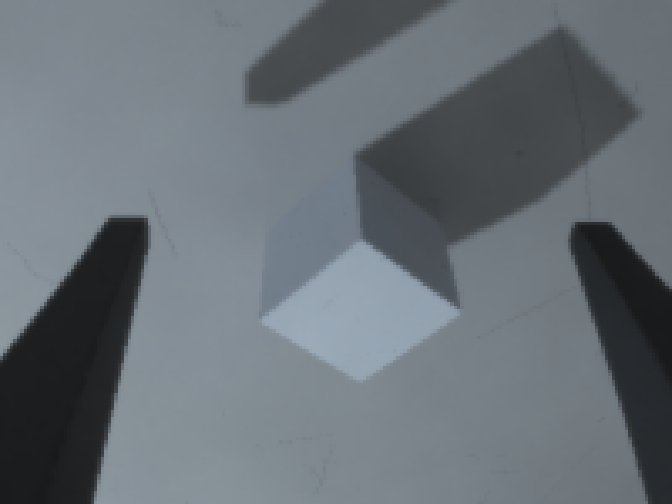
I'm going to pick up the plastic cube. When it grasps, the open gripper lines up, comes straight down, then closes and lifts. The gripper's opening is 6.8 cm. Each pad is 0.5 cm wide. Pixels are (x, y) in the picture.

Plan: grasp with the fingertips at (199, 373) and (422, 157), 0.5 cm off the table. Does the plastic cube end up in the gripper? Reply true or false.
true
